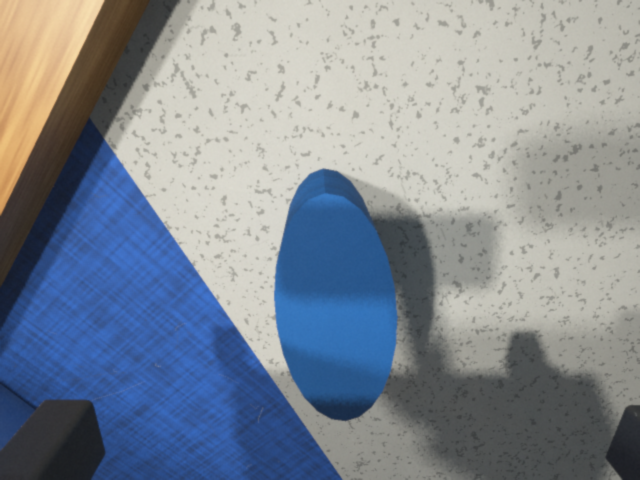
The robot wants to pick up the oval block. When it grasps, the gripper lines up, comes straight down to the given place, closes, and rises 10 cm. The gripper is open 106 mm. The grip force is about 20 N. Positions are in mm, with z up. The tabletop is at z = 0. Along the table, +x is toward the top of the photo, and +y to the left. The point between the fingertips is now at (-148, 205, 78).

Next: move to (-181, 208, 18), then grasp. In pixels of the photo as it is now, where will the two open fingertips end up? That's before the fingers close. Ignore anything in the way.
(192, 363) and (469, 366)

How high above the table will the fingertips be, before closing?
18 mm

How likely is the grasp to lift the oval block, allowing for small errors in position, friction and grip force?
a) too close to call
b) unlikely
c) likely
c
